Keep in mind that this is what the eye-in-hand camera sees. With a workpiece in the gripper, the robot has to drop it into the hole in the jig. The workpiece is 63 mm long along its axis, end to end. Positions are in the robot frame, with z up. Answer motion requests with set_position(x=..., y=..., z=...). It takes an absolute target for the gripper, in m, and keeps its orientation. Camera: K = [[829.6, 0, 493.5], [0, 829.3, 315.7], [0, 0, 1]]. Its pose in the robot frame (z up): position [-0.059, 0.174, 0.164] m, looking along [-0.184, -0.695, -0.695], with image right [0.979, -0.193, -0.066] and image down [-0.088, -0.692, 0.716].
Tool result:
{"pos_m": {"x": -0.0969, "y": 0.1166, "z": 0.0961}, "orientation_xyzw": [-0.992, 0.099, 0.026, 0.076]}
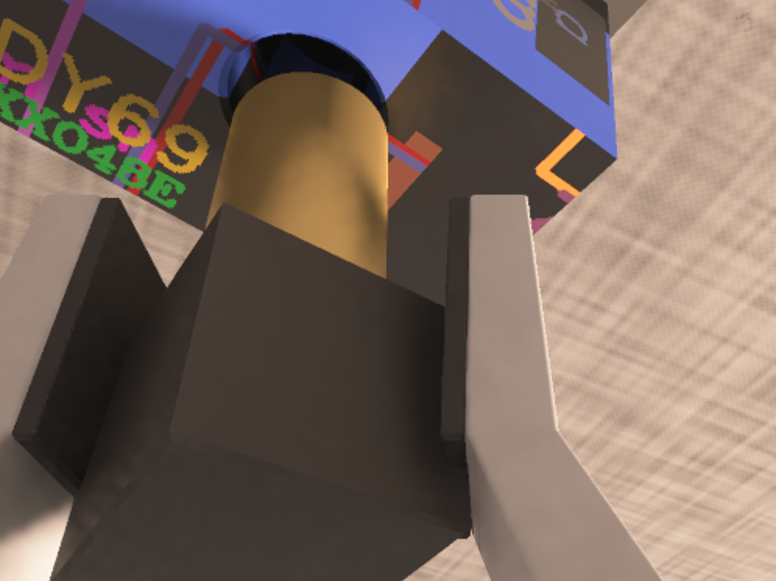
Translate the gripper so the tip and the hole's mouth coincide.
set_position(x=-0.0976, y=0.1196, z=0.0926)

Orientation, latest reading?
[-0.992, 0.099, 0.026, 0.076]
